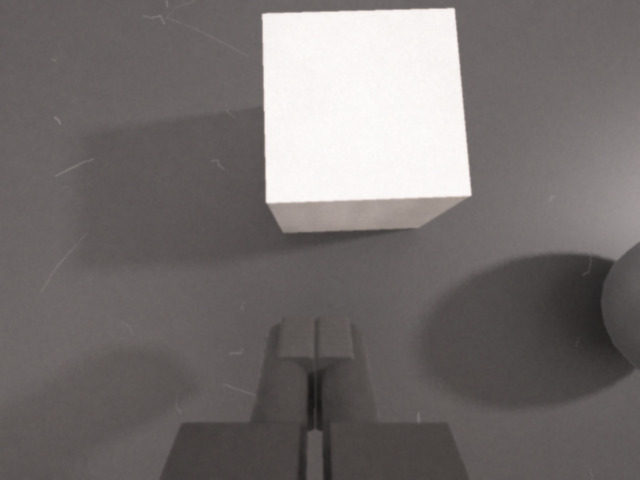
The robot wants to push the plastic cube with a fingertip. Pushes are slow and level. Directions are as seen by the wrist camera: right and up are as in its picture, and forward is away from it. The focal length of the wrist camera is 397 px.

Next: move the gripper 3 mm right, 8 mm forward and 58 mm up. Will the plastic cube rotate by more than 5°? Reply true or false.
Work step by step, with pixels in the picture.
The push goes from [315, 351] to [323, 173].
In the picture, it goes mostly up.
The center of mass is at [354, 139]. Projected to the push's height, it's at [358, 121].
The push's line passes left of the center of mass.
Pushing up, left of the center of mass, turns it clockwise.
Answer: true

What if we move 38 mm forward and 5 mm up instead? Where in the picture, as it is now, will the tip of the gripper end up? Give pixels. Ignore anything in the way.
[316, 312]

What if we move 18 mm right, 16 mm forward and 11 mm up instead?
[365, 307]
